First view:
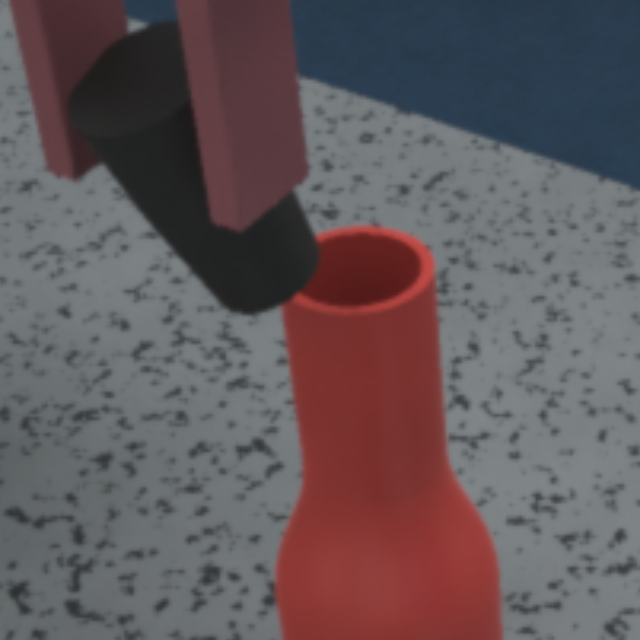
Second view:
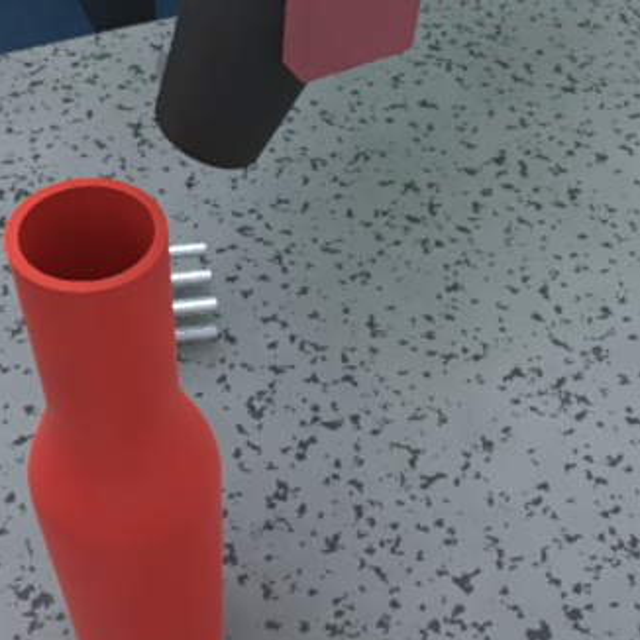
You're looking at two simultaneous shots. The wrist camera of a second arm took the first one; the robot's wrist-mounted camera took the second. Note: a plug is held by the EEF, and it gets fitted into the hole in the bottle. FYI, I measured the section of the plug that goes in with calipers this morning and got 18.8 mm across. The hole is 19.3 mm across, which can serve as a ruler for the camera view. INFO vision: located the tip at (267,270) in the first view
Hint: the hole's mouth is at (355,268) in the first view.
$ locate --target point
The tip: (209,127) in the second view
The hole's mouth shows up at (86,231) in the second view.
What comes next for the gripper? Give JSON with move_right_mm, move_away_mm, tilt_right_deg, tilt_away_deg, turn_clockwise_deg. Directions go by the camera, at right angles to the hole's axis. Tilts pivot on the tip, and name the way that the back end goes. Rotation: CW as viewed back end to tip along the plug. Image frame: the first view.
{"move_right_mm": 12.2, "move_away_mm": 14.8, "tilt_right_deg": 19, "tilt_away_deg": 9, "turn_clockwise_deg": 0}
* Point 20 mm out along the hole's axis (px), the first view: (343,147)
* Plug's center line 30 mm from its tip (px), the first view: (159,105)
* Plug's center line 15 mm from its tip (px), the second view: (251,31)
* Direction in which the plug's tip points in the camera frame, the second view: [-0.37, 0.50, 0.79]
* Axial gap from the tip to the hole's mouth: 11.0 mm
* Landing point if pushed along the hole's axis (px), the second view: (210,192)
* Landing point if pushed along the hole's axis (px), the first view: (277,336)
